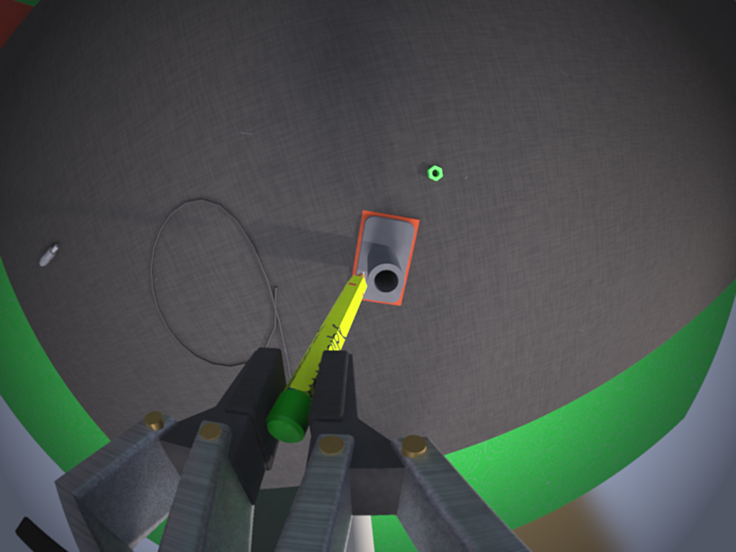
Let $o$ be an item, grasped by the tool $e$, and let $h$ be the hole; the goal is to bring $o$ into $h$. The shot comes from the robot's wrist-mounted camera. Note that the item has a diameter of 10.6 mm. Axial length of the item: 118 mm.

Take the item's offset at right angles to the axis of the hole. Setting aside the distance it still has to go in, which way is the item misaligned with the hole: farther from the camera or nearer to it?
Nearer

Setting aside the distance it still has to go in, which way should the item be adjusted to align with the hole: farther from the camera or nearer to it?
Farther

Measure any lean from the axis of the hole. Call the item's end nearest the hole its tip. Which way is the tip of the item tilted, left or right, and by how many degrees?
Right, 9 degrees

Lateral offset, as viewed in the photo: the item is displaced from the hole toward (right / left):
Left

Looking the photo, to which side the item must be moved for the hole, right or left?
Right

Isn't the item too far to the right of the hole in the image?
No
